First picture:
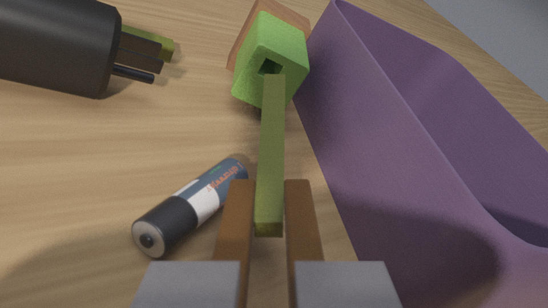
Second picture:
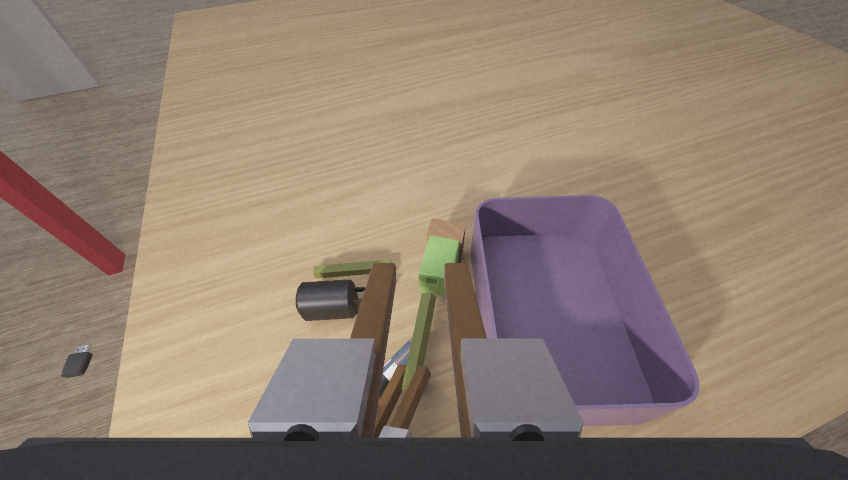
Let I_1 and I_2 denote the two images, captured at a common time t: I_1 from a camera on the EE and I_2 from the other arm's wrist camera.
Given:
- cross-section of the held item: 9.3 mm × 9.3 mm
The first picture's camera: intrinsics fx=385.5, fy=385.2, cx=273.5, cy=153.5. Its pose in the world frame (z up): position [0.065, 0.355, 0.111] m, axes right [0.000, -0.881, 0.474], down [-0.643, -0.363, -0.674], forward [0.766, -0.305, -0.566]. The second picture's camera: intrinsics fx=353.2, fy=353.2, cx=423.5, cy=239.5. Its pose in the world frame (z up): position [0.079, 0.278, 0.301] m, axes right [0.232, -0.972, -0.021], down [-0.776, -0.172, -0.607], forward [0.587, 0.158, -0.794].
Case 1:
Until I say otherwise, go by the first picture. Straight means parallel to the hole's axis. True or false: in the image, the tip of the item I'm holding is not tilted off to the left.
True

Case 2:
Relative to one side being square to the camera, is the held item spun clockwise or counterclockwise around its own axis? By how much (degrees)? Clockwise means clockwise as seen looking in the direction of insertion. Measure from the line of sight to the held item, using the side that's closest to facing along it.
2° counterclockwise

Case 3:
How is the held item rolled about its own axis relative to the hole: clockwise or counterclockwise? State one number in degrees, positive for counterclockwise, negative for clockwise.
28

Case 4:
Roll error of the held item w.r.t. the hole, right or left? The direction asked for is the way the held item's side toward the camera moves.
left

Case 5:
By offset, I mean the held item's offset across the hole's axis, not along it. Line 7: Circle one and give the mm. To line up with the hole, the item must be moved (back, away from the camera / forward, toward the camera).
Back, away from the camera, 1.7 mm

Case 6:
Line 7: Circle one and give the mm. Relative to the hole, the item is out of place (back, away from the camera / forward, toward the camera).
Forward, toward the camera, 1.7 mm

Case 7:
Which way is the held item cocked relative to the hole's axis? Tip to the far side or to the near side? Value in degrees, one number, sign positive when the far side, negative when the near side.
-7
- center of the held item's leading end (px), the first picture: (274, 82)
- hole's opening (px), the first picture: (270, 70)
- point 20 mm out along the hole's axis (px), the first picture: (270, 91)
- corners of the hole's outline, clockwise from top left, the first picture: (266, 57), (283, 66), (274, 82), (257, 73)
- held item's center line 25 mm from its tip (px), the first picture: (273, 119)
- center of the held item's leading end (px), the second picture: (429, 294)
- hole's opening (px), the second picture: (431, 281)
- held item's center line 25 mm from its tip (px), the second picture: (423, 323)
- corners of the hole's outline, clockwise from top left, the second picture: (426, 277), (436, 279), (436, 285), (426, 283)
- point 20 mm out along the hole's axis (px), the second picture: (426, 301)
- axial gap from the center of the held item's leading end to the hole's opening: 14.7 mm
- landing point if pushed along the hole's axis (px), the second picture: (432, 280)
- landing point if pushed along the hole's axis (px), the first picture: (274, 67)

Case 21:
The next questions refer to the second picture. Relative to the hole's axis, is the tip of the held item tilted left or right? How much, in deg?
3° left

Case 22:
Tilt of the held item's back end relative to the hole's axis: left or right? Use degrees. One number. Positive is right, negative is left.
3
